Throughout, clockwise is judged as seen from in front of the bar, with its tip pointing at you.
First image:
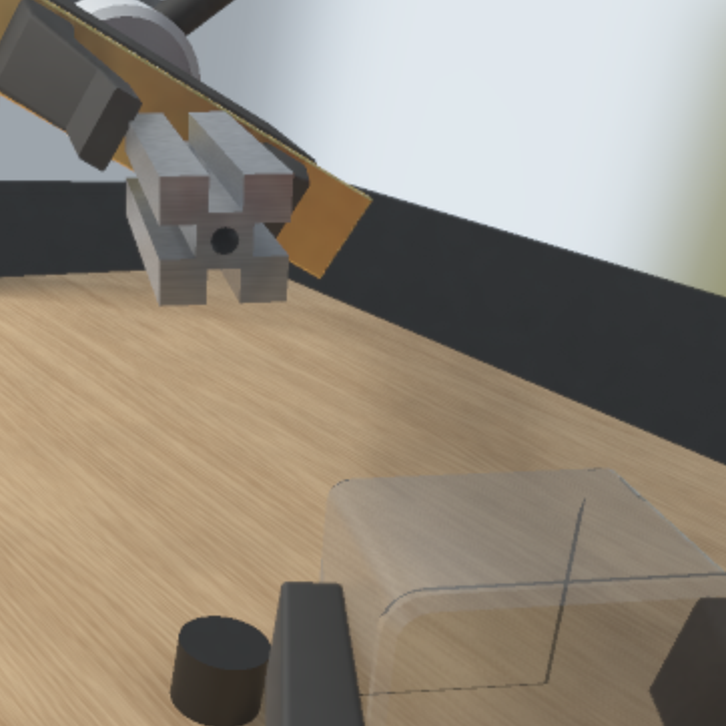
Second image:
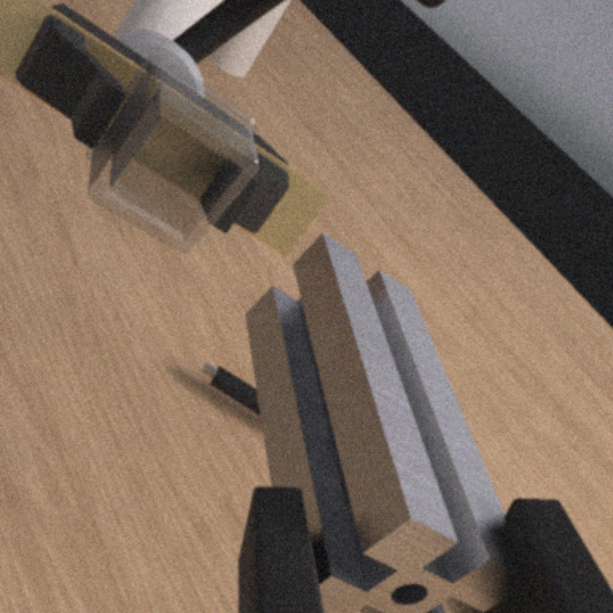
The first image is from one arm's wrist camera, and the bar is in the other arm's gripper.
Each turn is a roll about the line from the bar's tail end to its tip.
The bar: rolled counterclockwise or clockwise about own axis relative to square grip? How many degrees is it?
counterclockwise, 31 deg
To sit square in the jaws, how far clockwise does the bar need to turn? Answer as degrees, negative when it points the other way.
31
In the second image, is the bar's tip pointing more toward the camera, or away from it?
away
